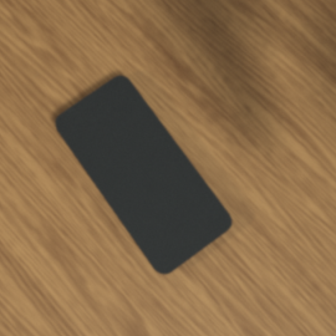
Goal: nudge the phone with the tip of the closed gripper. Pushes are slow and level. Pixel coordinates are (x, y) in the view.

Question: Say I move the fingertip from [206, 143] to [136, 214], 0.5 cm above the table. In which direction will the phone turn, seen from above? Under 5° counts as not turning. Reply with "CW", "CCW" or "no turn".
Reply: CW
